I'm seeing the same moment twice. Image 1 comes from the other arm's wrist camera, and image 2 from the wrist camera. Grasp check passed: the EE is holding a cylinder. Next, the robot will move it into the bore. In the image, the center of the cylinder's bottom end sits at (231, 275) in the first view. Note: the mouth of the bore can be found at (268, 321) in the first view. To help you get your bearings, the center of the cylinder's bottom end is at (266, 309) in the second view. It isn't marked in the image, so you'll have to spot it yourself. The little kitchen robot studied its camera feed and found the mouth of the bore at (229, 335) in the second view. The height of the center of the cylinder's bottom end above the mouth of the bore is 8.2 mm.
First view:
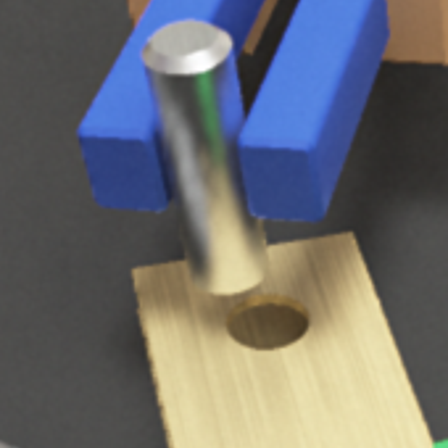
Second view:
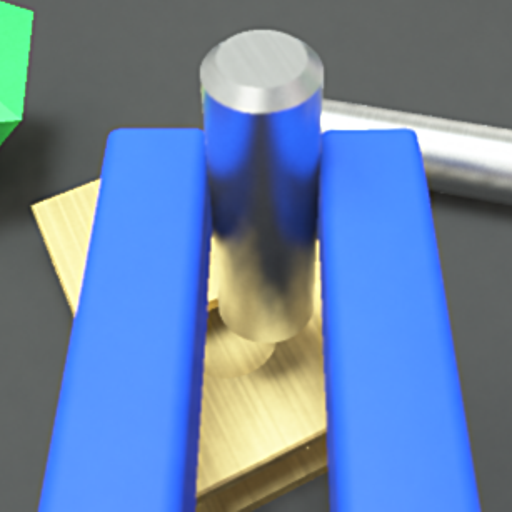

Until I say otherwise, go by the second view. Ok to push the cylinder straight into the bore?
Not yet. Tilt the cylinder's top 4° left, pivoting on its tip. Shift the cylinder 6 mm left and 2 mm farther from the camera. Then guide it straight in.
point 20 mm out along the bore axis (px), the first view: (259, 231)
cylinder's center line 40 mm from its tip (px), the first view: (191, 76)
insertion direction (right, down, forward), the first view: [-0.02, 0.70, 0.72]
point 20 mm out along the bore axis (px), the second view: (213, 252)
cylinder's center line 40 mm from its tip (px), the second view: (262, 103)
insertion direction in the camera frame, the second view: [0.06, 0.73, 0.68]
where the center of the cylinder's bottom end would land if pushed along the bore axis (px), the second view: (271, 341)
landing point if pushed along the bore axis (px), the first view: (234, 311)

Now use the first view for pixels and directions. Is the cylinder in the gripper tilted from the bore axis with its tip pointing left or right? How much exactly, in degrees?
right, 4°

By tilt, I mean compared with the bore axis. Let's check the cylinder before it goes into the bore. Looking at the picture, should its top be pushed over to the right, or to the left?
Right
